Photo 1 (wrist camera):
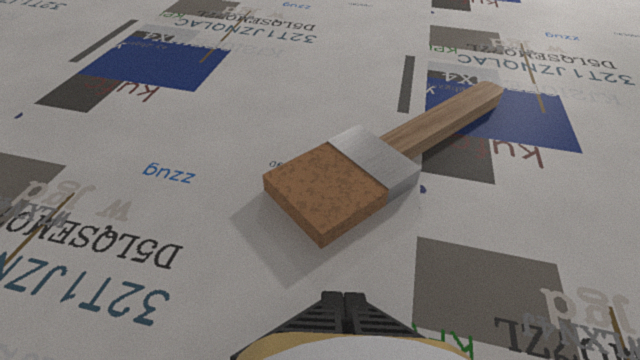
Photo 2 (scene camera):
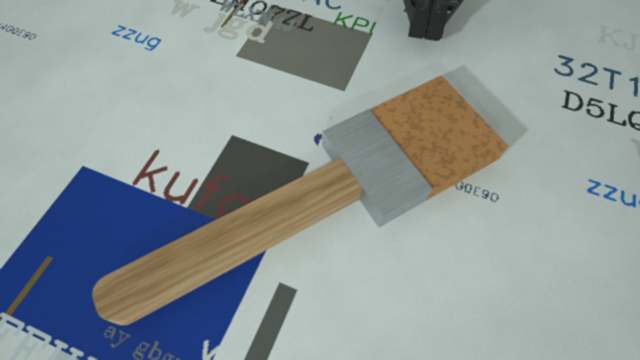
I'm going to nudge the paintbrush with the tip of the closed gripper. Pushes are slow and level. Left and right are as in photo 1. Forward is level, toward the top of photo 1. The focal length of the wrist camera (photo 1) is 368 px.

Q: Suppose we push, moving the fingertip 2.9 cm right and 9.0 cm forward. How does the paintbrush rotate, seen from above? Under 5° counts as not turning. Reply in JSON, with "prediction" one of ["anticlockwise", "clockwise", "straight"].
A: {"prediction": "clockwise"}
